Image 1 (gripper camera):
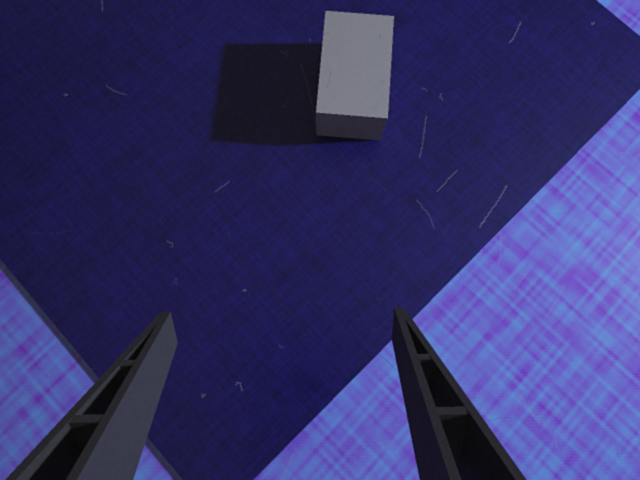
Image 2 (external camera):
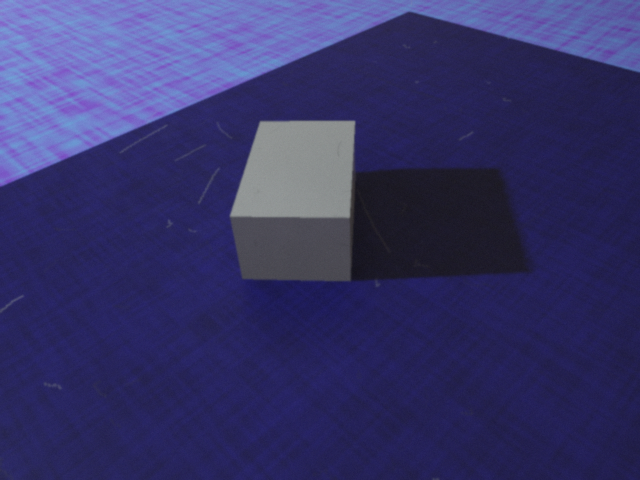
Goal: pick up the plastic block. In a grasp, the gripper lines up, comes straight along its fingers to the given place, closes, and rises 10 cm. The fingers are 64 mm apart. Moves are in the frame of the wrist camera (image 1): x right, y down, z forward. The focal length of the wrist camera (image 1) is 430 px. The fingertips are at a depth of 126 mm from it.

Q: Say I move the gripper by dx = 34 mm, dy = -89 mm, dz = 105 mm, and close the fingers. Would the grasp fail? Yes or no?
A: No
